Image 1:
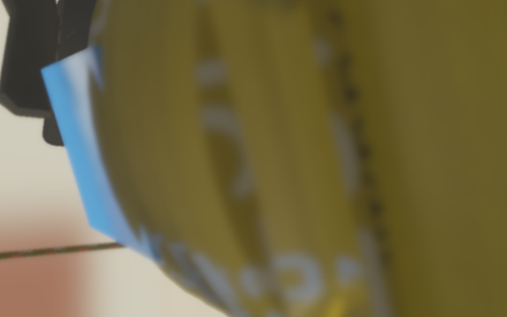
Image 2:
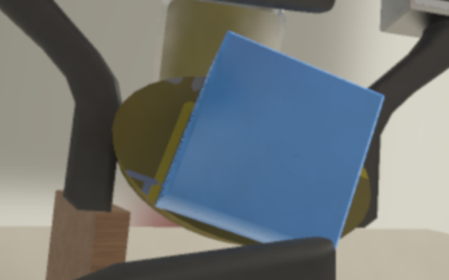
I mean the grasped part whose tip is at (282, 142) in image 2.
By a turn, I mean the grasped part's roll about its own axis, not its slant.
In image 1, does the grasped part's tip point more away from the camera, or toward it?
Away

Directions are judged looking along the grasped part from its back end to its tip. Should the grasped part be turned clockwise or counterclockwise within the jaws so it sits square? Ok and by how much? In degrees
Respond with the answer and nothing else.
Clockwise, 15°

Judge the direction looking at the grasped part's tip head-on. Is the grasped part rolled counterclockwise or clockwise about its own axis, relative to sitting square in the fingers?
Clockwise

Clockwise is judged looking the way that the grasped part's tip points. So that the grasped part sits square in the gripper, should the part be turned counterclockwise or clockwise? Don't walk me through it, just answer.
Clockwise

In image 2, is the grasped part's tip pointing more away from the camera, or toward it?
Toward
